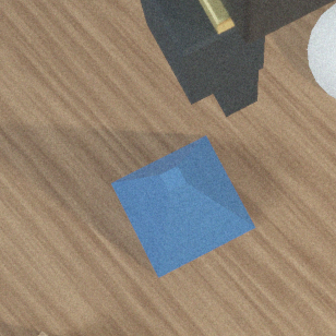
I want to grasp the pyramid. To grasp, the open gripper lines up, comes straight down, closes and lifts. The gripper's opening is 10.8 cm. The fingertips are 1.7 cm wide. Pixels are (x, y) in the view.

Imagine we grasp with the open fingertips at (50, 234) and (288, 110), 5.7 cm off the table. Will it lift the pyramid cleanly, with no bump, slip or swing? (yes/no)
no
